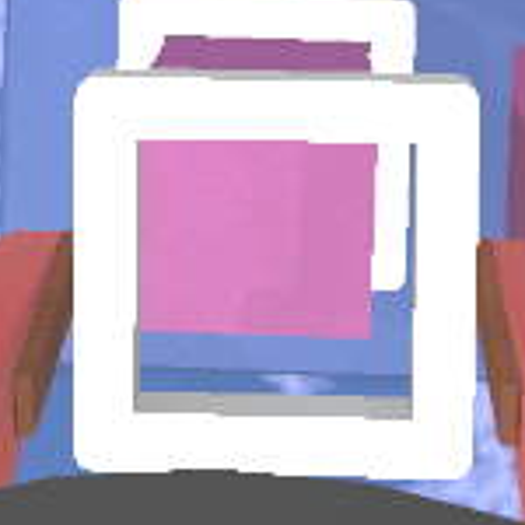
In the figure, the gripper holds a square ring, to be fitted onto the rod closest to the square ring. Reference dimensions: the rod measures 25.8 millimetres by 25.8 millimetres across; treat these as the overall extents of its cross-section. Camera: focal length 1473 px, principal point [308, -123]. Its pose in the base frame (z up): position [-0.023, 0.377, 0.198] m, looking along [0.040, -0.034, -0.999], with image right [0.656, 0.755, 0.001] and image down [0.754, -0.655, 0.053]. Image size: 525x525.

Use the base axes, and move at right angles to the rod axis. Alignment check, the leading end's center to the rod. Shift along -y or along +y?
-y

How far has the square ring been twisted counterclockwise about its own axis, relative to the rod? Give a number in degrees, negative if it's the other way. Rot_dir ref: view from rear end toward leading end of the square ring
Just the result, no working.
+1

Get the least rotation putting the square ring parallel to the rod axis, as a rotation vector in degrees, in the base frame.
[-1, 0, 0]

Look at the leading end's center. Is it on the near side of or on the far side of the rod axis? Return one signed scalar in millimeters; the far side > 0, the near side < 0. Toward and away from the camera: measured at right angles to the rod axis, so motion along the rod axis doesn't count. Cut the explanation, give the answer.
+1

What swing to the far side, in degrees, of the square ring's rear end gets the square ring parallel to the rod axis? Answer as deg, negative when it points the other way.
-1

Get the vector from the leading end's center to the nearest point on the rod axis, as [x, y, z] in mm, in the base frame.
[-2.8, -1.2, 0.0]

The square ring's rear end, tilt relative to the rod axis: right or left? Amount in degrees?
Left, 1°

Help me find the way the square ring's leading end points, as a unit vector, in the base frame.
[0.01, 0.02, -1.00]
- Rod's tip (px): [253, 215]
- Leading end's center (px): [277, 261]
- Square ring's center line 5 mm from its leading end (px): [275, 278]
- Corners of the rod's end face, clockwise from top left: [135, 90], [379, 99], [370, 338], [128, 330]
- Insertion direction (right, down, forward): [0.00, -0.05, 1.00]
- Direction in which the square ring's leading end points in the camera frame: [0.02, -0.06, 1.00]
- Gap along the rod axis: 12 mm
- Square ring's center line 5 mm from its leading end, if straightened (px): [276, 278]
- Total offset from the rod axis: 3 mm
